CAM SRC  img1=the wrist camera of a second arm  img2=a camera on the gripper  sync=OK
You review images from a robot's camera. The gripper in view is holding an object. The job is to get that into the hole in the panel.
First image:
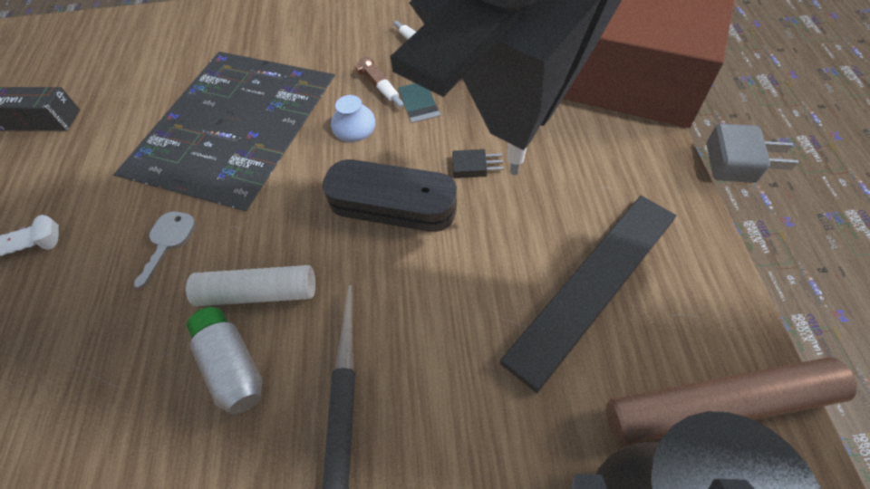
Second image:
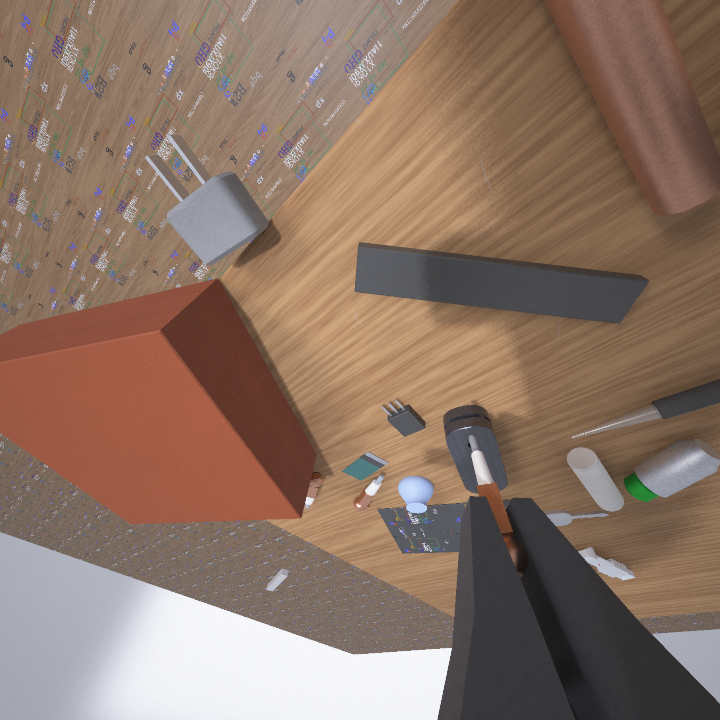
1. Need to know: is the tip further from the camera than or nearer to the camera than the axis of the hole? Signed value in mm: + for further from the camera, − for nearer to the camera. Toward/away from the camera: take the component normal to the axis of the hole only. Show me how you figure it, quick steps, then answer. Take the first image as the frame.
The first image: tip at (514, 173), hole at (425, 189)
The second image: tip at (471, 437), hole at (470, 445)
Let g be the gap along the axis, d the offset away from the first image's camera, and s the offset to the right in the first image
s ≈ 44.2 mm
In the first image it looks 3.4 mm out along the axis: 0.62 g + 0.77 d - 0.1 s = 3.4
In the second image it looks 1.1 mm across the axis (right is positive): -0.96 d - 0.28 s = 1.1
Solving: g = 30.0 mm, d = -14.0 mm
Answer: -14.0

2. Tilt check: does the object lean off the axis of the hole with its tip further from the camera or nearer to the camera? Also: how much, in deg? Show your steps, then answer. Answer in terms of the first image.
If it were straight, the object would be seen about 40° from end-on
It's seen about 37° from end-on
Its back end leans 40 - 37 = 3° nearer to the camera, so its tip points further from the camera
Answer: 3° further
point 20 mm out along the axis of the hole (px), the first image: (422, 165)
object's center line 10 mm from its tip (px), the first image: (515, 159)
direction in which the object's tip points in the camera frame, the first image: [0.06, 0.48, 0.87]
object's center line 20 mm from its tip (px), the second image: (484, 477)
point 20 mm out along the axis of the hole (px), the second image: (477, 475)
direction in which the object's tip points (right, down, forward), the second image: [0.04, -0.59, 0.81]
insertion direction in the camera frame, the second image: [0.09, -0.61, 0.79]
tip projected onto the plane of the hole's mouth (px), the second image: (461, 391)
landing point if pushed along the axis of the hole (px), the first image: (509, 210)
